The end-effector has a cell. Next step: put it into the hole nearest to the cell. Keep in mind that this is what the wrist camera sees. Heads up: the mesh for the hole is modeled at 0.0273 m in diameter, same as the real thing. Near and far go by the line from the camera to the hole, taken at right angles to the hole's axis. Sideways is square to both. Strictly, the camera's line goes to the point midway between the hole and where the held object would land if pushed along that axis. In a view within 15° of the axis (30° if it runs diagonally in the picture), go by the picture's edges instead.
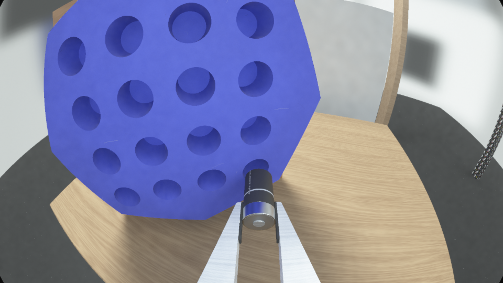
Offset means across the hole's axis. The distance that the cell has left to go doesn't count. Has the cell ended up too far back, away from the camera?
Yes
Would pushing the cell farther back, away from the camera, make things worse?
Yes
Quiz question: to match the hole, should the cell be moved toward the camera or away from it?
Toward it
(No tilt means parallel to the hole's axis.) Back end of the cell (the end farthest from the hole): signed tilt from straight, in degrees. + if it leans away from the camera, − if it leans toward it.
-9°
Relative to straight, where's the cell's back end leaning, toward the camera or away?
It's leaning toward the camera.
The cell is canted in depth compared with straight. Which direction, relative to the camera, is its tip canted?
Away from the camera
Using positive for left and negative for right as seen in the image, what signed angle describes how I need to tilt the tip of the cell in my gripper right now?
19°
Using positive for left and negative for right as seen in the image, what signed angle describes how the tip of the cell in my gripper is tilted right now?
-19°
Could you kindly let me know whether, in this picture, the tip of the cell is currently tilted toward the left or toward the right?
The tip is tilted toward the right.
